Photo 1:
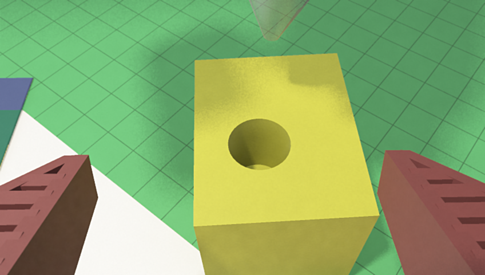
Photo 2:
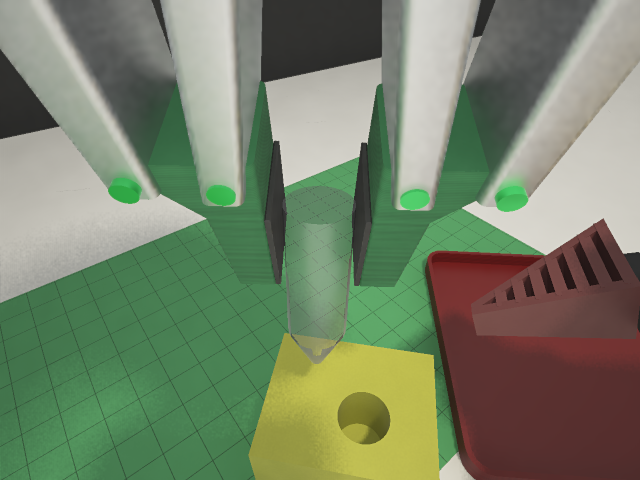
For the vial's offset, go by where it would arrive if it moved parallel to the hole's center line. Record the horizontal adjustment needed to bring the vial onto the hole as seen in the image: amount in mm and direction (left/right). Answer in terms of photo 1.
2.1 mm left
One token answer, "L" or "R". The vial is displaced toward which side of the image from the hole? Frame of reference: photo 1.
R
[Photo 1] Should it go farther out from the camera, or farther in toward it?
Farther in toward the camera, 18.1 mm.
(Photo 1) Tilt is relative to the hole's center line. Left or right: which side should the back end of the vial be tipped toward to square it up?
Left
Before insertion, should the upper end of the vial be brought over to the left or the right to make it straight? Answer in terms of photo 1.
left
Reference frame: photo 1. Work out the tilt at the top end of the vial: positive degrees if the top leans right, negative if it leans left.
+4.5°
